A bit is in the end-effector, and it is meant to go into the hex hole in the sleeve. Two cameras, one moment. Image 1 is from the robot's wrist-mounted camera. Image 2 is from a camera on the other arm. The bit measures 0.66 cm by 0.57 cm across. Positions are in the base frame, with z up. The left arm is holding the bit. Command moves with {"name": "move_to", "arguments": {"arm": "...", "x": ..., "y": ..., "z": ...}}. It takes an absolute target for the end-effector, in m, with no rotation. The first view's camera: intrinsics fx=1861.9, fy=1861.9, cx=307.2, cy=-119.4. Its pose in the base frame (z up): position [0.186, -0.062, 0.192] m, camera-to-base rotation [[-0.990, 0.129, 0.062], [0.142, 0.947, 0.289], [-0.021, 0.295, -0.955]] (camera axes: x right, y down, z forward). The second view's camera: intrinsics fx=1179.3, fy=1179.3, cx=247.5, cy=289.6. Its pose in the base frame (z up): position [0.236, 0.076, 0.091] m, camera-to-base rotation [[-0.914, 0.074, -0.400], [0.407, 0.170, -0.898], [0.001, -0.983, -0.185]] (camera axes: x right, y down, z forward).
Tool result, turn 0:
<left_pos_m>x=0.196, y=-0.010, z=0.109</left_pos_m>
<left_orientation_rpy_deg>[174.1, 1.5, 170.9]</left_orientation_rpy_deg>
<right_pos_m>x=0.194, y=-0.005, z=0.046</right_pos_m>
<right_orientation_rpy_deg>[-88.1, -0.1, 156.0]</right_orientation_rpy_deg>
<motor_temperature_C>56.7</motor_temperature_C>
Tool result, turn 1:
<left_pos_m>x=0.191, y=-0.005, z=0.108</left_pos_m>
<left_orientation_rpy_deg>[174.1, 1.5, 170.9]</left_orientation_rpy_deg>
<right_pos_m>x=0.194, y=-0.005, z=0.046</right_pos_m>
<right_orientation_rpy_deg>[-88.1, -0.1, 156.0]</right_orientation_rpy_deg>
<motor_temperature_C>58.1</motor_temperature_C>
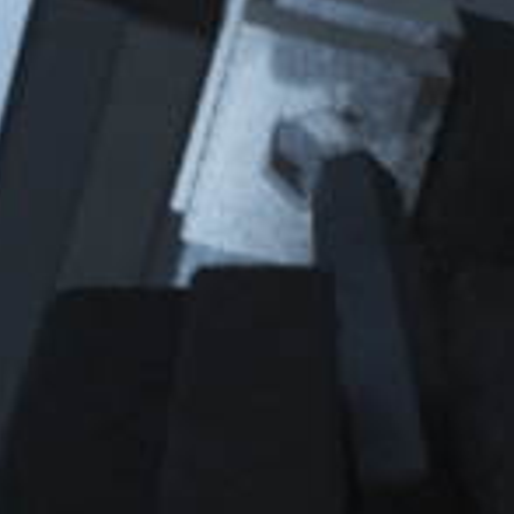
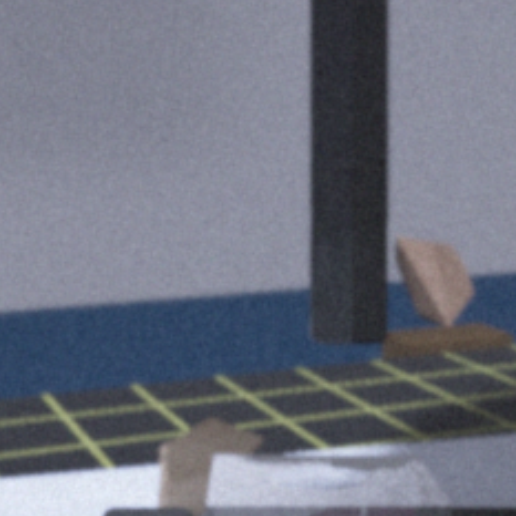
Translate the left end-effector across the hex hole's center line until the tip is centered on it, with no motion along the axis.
{"name": "move_to", "arguments": {"arm": "left", "x": 0.194, "y": -0.004, "z": 0.108}}
